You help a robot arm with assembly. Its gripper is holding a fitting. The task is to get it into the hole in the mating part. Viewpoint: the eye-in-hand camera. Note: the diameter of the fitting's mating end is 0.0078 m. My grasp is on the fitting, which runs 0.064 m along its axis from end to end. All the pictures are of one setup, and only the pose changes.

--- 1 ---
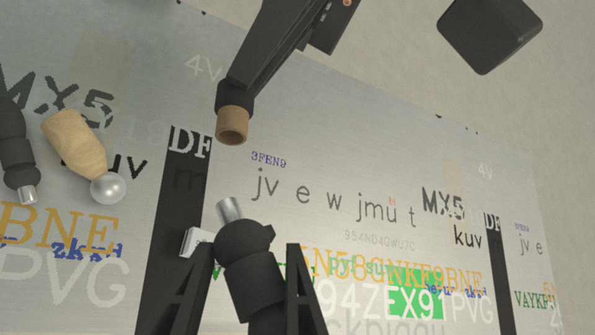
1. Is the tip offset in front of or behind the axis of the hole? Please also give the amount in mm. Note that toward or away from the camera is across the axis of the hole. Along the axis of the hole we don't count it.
2.0 mm behind
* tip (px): [226, 203]
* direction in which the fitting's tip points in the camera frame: [-0.40, -0.81, 0.44]
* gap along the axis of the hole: 24.4 mm

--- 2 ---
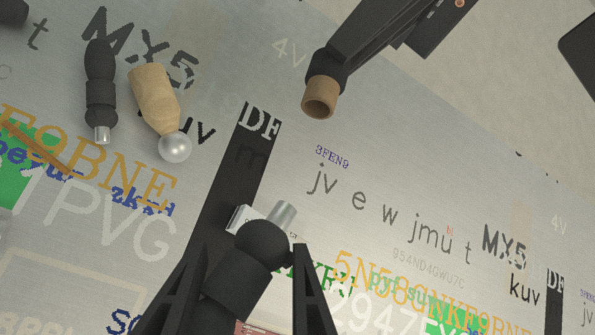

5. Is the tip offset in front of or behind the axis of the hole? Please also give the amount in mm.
16.0 mm behind
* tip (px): [287, 207]
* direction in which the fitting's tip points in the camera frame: [0.51, -0.73, 0.45]
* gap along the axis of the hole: 29.7 mm

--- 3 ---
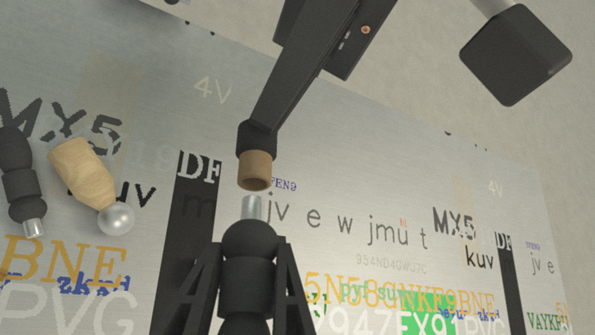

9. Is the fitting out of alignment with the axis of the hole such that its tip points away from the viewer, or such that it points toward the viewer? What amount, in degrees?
0 degrees

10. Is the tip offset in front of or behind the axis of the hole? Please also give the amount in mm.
1.9 mm behind
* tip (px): [253, 200]
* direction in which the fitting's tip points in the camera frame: [0.00, -0.86, 0.51]
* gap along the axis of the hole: 4.9 mm

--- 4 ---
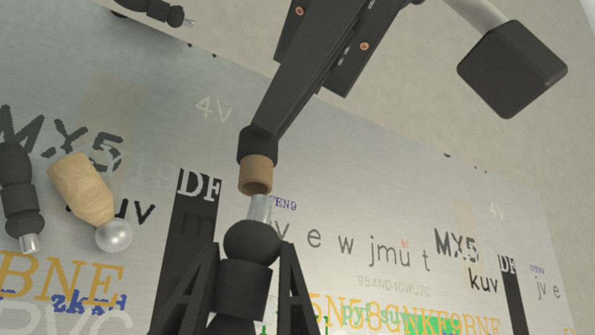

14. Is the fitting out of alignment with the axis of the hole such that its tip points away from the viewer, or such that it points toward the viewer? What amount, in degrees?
13 degrees toward

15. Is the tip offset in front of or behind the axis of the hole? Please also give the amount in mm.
0.4 mm in front
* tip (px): [263, 198]
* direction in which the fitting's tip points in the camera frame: [0.18, -0.90, 0.39]
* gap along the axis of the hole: 3.6 mm

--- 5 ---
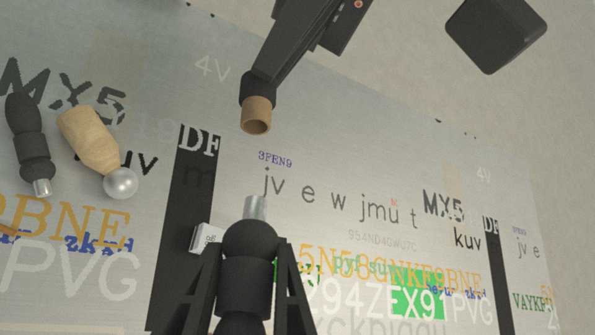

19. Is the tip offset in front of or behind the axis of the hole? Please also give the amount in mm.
0.8 mm behind
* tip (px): [256, 200]
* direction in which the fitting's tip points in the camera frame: [0.05, -0.85, 0.52]
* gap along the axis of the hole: 29.5 mm

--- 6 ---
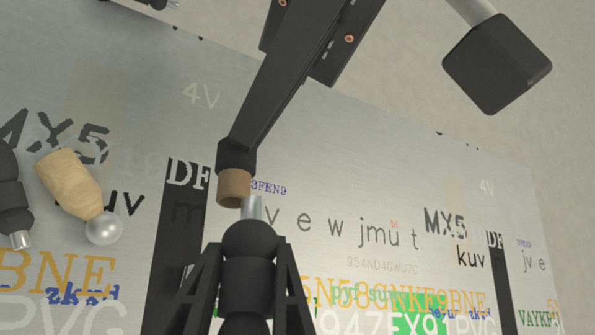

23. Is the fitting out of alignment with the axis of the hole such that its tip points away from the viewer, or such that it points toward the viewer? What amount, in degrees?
1 degree away

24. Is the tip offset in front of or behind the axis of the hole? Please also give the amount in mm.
3.3 mm in front
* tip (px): [253, 200]
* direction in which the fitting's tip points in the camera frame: [0.00, -0.86, 0.51]
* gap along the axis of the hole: 0.2 mm

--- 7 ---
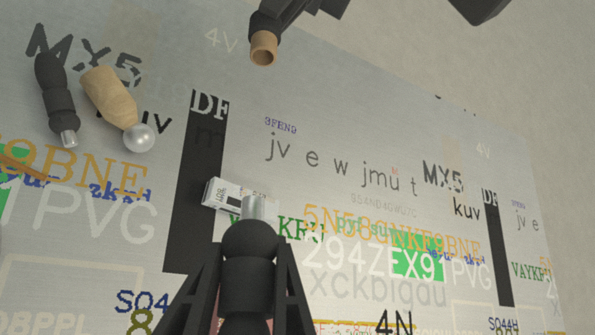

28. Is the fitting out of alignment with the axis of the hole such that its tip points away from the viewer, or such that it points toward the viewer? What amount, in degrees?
0 degrees

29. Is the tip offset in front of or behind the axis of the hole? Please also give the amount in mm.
0.0 mm
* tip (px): [253, 200]
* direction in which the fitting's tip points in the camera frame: [0.00, -0.86, 0.51]
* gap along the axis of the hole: 66.5 mm

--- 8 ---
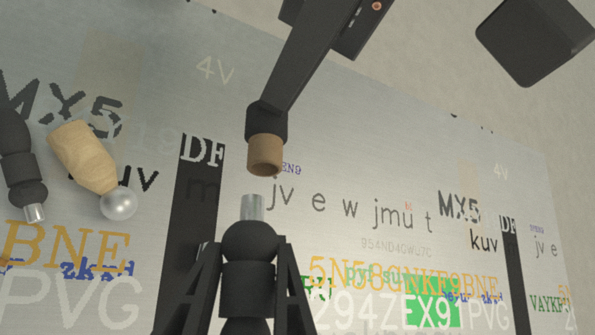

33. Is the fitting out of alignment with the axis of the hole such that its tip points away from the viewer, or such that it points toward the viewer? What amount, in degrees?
4 degrees toward

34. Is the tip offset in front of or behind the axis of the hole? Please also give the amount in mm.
7.7 mm behind
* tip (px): [252, 197]
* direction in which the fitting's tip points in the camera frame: [0.00, -0.91, 0.41]
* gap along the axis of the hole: 6.5 mm
